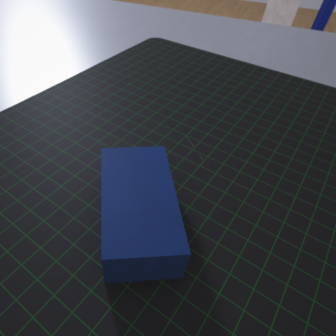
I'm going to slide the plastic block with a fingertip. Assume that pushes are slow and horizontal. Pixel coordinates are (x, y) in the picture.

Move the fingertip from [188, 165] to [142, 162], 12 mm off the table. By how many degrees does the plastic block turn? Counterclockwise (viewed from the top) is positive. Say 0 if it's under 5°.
20
